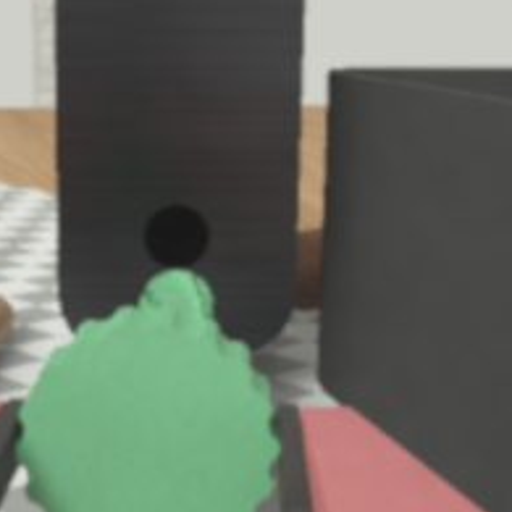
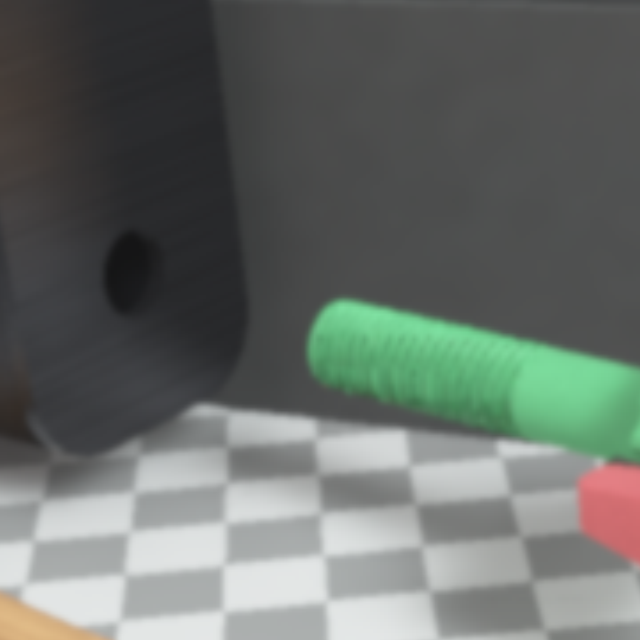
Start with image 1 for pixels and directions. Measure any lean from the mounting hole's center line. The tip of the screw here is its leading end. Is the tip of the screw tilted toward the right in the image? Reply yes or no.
yes

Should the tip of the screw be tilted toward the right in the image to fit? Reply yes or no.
no

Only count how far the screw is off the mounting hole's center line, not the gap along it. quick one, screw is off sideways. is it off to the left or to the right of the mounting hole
to the left

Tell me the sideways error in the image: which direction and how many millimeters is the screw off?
Left, 1.1 mm

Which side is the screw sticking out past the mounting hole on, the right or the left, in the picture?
left

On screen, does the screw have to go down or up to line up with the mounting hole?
Up
